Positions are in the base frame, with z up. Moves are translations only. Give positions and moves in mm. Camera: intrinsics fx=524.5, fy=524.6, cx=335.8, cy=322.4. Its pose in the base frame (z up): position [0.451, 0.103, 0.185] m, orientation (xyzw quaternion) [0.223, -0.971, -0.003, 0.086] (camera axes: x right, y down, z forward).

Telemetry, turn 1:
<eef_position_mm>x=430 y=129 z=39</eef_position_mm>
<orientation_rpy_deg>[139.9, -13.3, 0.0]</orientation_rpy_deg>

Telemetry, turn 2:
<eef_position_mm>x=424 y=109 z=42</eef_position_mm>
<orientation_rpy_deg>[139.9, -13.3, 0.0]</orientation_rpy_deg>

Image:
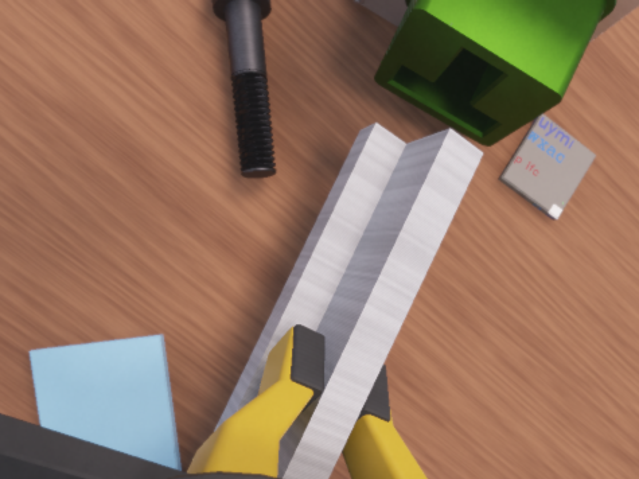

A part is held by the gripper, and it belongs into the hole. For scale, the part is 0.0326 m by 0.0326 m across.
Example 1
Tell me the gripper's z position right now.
42

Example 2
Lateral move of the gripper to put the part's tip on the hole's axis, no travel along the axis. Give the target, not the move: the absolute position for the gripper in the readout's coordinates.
x=424 y=109 z=37
